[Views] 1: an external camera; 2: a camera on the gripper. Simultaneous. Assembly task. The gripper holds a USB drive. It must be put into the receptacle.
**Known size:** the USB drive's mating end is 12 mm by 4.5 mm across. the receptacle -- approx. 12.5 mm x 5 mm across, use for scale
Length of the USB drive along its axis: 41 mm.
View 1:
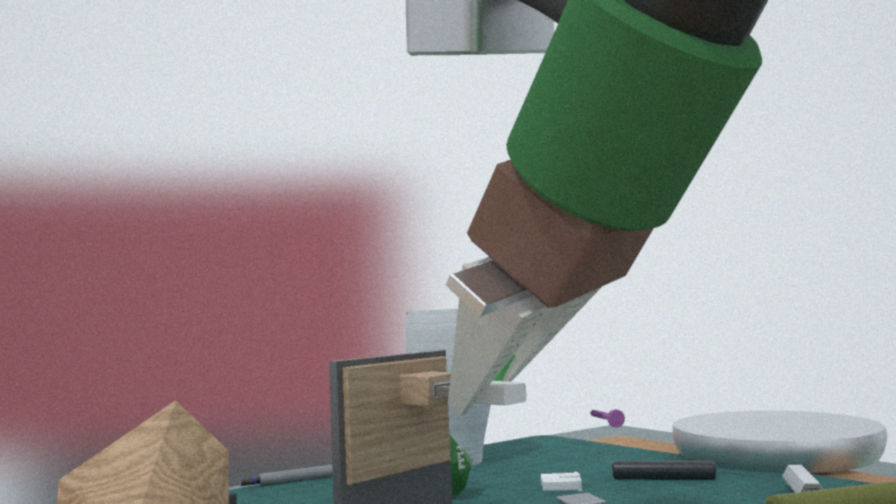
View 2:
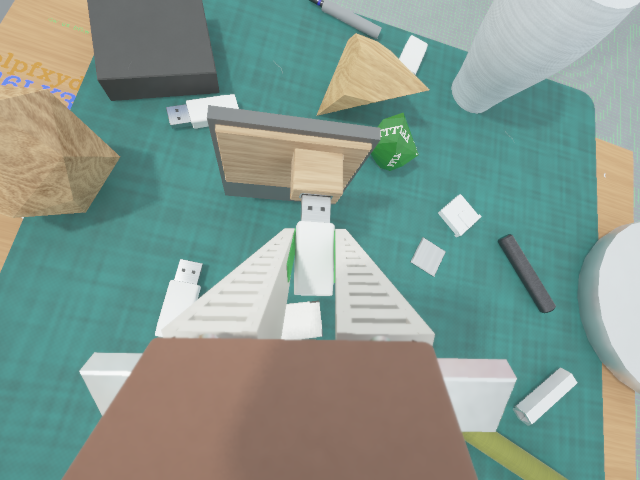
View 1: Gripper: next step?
It's lined up and straight, so guide it straight in.
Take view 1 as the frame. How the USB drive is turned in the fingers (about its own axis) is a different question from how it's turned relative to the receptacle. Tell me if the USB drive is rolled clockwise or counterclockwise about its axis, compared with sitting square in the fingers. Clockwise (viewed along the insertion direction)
Clockwise
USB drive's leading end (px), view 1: [444, 389]
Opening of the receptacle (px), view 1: [444, 389]
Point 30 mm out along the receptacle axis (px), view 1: [495, 392]
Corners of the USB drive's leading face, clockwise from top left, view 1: [435, 386], [453, 383], [454, 393], [435, 396]
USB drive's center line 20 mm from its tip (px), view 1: [477, 391]
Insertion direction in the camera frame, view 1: [-0.72, 0.07, 0.69]
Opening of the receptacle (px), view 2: [315, 196]
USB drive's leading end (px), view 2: [315, 197]
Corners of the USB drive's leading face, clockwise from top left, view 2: [302, 194], [330, 196], [328, 200], [301, 198]
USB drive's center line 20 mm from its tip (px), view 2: [314, 243]
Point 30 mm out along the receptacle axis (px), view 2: [314, 267]
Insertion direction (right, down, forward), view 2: [0.02, -0.97, 0.22]
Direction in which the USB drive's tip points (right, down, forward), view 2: [0.02, -0.97, 0.22]
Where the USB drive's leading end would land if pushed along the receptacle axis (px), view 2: [315, 197]
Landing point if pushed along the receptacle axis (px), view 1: [444, 389]
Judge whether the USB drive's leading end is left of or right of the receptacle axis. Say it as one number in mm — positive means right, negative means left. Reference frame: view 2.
0
